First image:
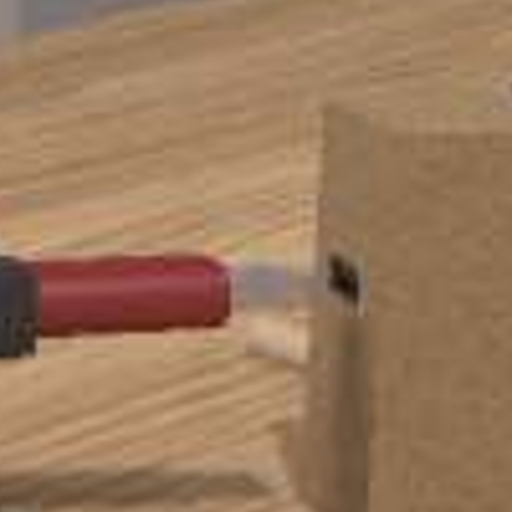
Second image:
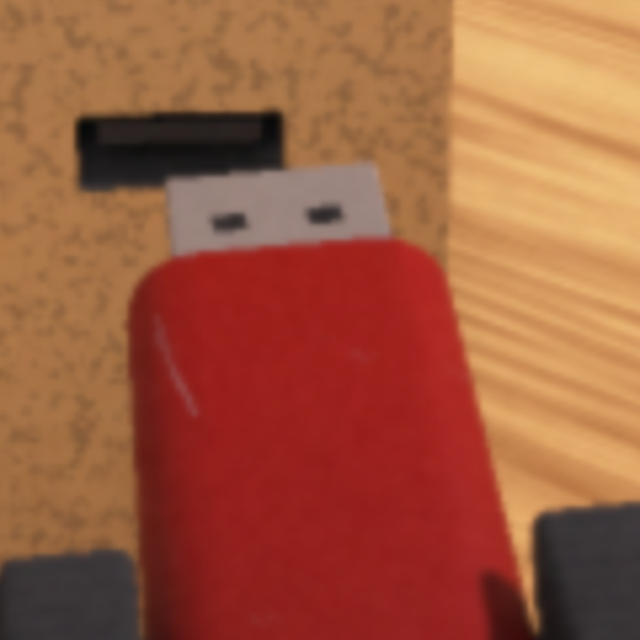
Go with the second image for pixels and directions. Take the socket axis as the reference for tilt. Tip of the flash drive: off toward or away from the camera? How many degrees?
Toward, 3°
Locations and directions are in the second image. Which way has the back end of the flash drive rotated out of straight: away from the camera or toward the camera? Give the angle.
Away from the camera, 3°
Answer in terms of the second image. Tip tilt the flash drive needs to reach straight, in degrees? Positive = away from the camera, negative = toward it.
+3°
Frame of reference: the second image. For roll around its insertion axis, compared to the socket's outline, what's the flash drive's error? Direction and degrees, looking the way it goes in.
Counterclockwise 4°
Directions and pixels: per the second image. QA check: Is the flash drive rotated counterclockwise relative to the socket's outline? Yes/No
Yes
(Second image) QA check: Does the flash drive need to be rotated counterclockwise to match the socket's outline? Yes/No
No
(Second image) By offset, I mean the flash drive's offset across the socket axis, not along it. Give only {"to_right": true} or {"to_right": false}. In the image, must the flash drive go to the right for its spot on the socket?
{"to_right": false}
